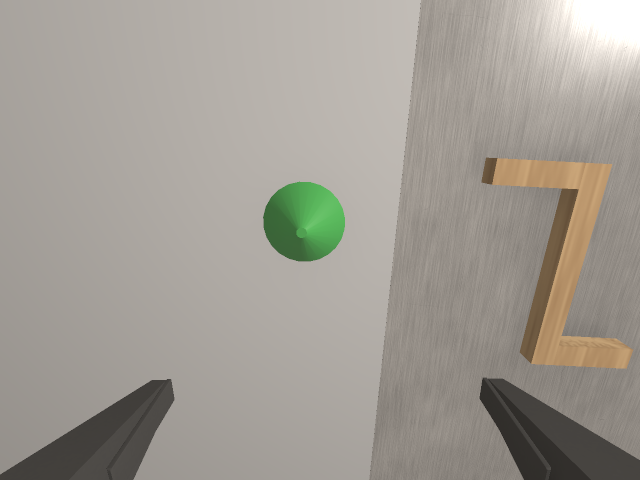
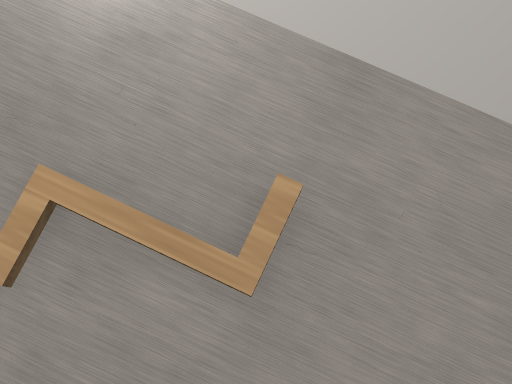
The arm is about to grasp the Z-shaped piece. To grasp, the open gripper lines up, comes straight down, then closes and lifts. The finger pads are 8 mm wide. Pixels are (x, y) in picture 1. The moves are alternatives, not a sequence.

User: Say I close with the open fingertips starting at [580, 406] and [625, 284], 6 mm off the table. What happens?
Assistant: It's held firmly, and lifts cleanly.

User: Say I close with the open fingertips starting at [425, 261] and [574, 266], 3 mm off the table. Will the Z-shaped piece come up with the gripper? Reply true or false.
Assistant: true

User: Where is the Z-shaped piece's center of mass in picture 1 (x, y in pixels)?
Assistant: [560, 269]

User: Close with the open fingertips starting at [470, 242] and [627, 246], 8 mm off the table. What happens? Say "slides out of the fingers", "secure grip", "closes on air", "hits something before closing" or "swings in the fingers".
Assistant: secure grip
